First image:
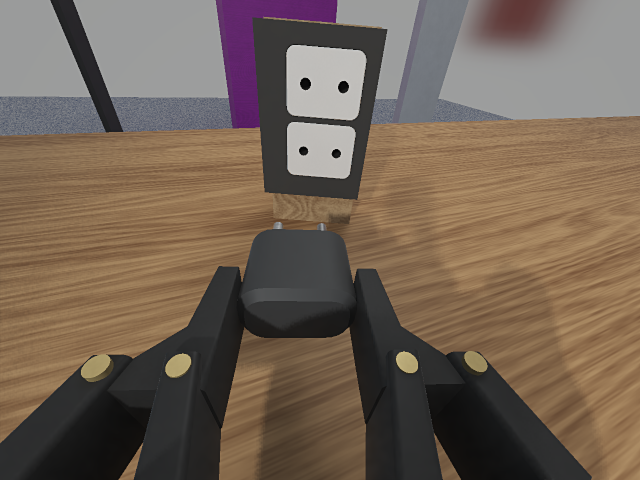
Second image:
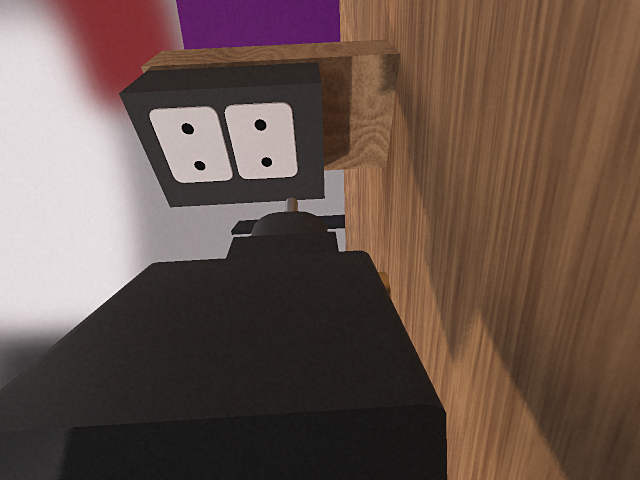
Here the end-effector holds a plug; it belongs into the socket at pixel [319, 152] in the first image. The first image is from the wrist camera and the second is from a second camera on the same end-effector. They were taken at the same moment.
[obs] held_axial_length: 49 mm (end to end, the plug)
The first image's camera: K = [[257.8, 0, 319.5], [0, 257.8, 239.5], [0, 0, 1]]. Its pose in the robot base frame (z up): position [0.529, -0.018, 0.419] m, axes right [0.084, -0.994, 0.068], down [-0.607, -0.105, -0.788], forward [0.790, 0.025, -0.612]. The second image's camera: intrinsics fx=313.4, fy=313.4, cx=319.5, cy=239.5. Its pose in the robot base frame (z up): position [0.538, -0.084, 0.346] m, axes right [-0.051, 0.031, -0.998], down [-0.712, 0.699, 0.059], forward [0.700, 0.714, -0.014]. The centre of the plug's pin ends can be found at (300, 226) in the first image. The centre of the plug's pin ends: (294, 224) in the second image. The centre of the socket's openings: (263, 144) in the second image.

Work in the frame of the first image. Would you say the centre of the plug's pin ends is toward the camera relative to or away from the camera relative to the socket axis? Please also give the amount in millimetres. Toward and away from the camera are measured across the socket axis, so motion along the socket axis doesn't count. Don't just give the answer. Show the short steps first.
The first image: tip at (300, 226), socket at (319, 152)
The second image: tip at (294, 224), socket at (263, 144)
Let g be the gap along the axis, d the offset away from the first image's camera, and s the offset to the right in the first image
s ≈ -4.2 mm
In the first image it looks 31.9 mm out along the axis: 0.33 g + 0.94 d + 0.04 s = 31.9
In the second image it looks 25.3 mm out along the axis: 0.45 g - 0.19 d - 0.87 s = 25.3
Solving: g = 54.4 mm, d = 15.0 mm
=> Away, 15.0 mm
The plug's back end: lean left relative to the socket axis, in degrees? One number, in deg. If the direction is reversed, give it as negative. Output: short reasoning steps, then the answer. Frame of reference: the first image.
Tip at (300, 226)
30 mm back along its center line: (298, 274)
If it were straight, that would be at (291, 274)
The difference has a component of 7.5 px right
At about 2.83 px/mm, that's 7.5 / 2.83 = 2.7 mm
Its back end leans asin(2.7 / 30) = 5° that way, so its tip points left
=> -5
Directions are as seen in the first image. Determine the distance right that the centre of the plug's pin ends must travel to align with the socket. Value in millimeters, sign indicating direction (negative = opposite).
+4.2
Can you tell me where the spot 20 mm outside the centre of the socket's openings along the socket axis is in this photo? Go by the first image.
(318, 165)
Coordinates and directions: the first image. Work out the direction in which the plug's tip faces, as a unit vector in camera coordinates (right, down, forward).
[-0.05, -0.62, 0.79]
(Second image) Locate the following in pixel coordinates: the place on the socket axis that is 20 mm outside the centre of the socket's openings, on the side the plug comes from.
(260, 165)
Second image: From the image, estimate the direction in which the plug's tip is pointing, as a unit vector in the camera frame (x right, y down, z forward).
[-0.05, -0.62, 0.79]
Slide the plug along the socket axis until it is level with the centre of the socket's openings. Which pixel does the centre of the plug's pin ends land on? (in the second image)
(295, 153)
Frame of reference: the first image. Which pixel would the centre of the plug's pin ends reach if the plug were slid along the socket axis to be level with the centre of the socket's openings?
(309, 175)
